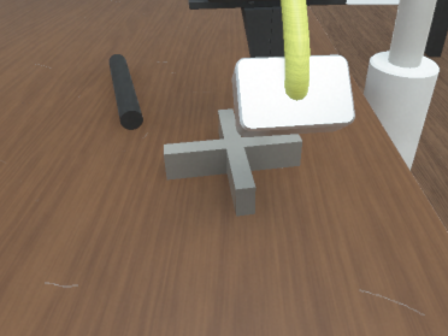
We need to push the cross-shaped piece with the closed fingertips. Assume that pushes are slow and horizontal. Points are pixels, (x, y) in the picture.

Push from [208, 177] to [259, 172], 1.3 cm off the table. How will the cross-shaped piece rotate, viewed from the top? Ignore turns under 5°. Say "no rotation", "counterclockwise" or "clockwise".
counterclockwise
